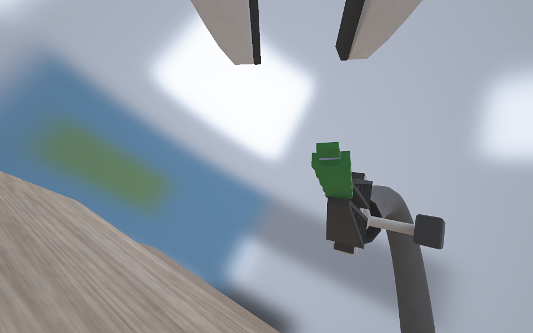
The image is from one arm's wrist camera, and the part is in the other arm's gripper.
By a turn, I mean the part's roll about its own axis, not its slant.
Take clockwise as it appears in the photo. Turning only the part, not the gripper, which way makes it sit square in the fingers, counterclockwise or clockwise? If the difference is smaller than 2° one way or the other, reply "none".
clockwise
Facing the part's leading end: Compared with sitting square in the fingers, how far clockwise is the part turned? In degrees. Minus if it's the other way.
-10
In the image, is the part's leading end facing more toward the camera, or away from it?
toward
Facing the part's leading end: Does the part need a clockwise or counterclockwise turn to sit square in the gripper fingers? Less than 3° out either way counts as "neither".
clockwise
